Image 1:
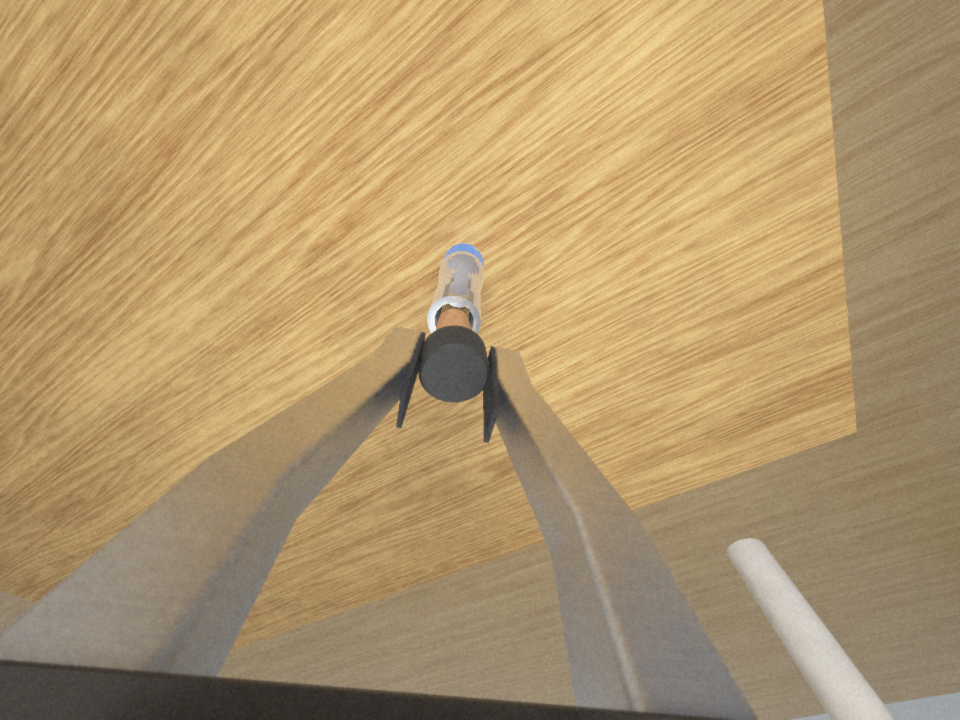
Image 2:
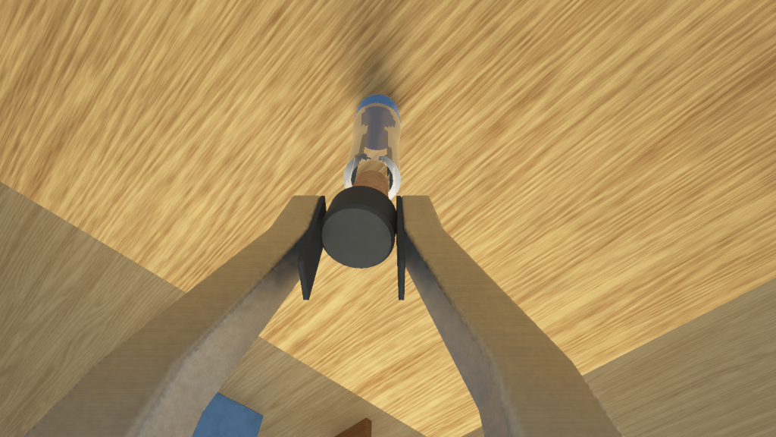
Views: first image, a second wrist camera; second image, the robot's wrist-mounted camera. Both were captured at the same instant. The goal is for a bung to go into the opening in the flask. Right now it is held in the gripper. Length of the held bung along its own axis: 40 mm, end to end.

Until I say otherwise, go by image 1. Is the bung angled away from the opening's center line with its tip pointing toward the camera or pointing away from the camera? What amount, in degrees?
toward, 1.1°

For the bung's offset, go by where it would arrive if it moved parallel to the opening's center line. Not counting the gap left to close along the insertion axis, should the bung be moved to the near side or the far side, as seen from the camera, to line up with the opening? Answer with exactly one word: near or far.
far

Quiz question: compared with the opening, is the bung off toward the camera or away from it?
Toward it

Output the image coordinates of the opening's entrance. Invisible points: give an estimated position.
x=453, y=321

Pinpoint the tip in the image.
x=453, y=322

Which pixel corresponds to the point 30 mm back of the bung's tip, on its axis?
x=454, y=360

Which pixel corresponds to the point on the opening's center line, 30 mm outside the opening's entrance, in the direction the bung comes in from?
x=448, y=355

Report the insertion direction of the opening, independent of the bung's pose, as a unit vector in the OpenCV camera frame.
[0.00, -0.50, 0.87]

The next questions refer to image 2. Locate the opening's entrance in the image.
x=372, y=180

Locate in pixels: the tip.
x=372, y=185

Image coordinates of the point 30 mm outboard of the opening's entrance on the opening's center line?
x=368, y=217

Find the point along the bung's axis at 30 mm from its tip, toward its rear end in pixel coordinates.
x=361, y=223

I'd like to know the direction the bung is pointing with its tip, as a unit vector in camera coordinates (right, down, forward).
[0.08, -0.49, 0.87]

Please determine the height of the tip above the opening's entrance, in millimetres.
3.1 mm

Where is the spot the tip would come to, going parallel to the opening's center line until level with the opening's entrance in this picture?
x=372, y=182

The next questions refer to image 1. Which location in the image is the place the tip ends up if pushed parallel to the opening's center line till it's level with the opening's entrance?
x=454, y=319
